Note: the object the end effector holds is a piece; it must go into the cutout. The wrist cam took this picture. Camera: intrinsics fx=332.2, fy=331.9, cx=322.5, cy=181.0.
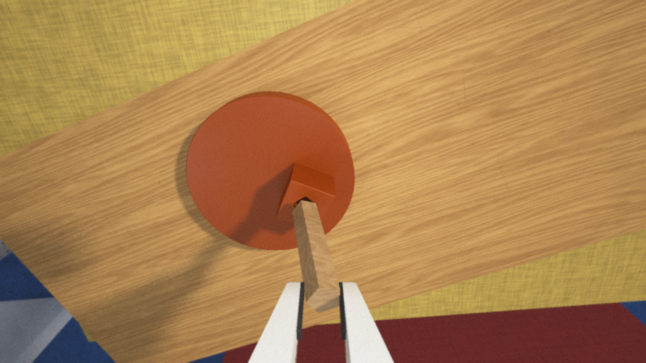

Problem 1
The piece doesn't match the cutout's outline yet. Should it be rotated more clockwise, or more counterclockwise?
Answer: It should be rotated more clockwise.
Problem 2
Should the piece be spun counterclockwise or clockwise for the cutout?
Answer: Clockwise
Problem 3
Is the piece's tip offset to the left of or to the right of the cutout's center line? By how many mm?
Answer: right, 0.4 mm
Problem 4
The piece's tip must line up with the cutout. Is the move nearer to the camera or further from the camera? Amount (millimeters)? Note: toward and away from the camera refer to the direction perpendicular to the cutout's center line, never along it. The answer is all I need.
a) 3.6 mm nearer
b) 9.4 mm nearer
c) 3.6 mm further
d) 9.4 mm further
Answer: c
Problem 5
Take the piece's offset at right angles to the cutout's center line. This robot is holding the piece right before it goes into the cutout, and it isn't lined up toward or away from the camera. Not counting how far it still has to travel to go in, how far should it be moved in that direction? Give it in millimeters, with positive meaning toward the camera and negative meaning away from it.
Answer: -3.6 mm
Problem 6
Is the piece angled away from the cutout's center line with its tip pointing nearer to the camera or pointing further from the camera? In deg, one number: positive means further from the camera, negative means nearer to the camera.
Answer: -3
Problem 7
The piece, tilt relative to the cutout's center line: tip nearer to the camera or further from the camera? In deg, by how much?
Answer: nearer, 3°
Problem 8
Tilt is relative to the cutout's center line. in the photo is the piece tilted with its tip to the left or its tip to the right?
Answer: left
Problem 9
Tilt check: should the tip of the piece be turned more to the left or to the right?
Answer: right
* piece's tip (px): (305, 210)
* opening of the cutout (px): (305, 207)
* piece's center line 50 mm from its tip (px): (317, 266)
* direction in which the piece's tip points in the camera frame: [-0.16, -0.46, 0.87]
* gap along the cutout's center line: 10.3 mm
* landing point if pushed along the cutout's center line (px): (306, 202)
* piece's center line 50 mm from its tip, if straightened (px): (300, 262)
